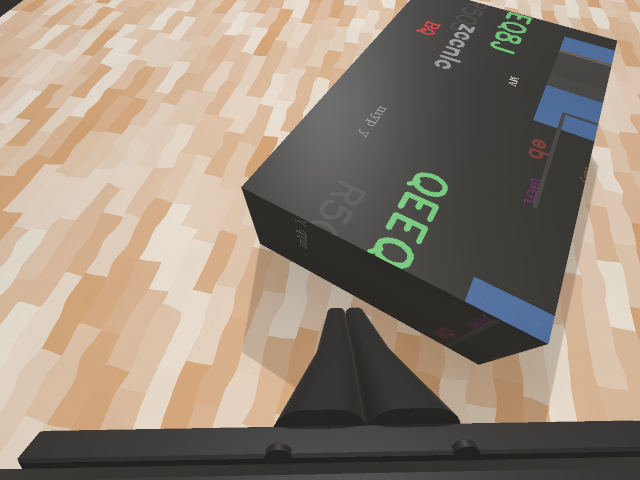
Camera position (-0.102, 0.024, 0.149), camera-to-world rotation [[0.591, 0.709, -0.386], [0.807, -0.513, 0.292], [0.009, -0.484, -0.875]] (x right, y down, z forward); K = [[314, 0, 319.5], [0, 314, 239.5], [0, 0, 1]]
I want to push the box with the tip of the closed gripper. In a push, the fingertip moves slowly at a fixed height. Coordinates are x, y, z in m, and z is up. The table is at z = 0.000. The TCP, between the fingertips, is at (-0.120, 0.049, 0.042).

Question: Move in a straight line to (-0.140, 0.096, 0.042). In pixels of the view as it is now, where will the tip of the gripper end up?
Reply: (404, 211)

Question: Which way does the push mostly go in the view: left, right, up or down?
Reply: up

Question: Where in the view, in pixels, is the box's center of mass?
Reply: (444, 138)

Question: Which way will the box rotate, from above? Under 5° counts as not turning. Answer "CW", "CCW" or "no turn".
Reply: no turn

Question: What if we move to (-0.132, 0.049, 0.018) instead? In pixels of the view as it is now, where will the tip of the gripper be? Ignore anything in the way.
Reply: (322, 309)

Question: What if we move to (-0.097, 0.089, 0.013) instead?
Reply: (443, 324)
